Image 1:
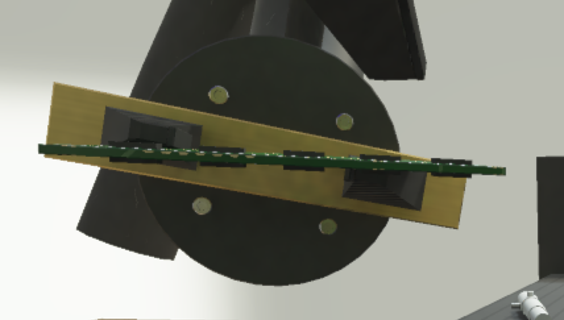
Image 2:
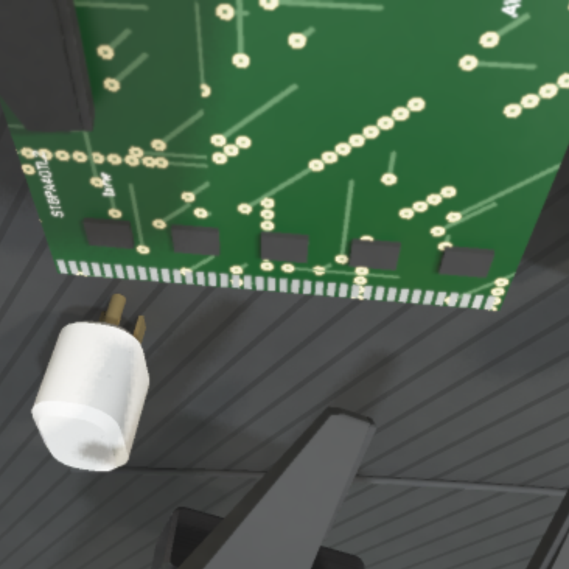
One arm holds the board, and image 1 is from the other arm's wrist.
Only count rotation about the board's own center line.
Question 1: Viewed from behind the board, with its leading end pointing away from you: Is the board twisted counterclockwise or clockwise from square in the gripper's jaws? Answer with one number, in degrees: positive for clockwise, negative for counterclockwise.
9
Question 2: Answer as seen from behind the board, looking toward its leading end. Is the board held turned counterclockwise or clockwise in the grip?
Clockwise
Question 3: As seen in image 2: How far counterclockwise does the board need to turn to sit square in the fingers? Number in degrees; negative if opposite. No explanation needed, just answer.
9
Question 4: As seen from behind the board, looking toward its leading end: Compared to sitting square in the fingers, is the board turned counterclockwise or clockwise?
Clockwise
